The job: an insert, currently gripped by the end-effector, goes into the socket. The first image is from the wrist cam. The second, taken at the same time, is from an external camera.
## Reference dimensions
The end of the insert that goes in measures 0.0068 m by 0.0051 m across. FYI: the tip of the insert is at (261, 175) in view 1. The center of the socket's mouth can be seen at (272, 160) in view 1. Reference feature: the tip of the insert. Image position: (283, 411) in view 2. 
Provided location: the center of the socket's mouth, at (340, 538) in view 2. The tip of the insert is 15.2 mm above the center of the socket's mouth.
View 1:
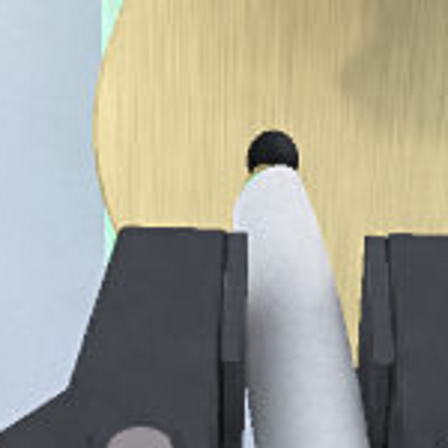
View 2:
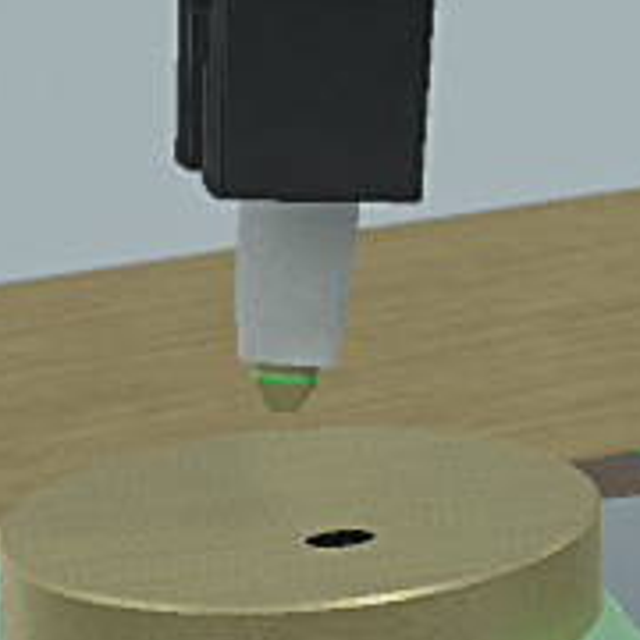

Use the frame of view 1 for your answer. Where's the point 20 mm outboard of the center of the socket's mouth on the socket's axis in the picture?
(265, 244)

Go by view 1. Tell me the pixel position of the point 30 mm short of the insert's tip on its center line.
(297, 368)

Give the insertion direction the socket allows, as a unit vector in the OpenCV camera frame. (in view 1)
[0.02, -0.45, 0.89]

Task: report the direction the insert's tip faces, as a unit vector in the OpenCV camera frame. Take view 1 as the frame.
[-0.13, -0.59, 0.80]

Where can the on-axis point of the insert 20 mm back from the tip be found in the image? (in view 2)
(297, 227)

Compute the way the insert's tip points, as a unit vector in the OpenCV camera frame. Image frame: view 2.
[-0.07, 1.00, -0.01]

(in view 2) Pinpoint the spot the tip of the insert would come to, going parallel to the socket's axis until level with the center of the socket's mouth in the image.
(291, 546)

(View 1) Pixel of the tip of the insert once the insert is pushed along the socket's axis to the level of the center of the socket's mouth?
(267, 115)

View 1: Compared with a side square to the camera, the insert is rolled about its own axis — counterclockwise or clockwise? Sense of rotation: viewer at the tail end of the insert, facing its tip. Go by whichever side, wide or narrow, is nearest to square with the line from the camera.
clockwise

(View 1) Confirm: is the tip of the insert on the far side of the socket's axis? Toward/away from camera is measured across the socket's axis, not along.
no

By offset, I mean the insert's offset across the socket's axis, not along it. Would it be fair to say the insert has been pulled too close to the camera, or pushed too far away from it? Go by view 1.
pulled

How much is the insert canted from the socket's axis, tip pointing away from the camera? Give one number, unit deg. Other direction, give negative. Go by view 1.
-9

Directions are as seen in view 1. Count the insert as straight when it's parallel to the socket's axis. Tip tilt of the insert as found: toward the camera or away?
As found, the tip is tilted 9° toward the camera.

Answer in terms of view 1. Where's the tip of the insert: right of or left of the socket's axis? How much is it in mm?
left, 1.0 mm

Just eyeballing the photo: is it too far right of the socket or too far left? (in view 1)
It's too far left.

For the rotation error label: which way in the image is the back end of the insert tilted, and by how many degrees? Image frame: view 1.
Right, 10°

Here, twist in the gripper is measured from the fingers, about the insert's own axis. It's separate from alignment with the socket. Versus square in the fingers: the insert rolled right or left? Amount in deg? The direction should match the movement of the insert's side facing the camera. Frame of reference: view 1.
right, 22°

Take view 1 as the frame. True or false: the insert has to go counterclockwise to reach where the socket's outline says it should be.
True.

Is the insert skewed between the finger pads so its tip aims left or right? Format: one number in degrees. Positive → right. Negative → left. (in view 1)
-7
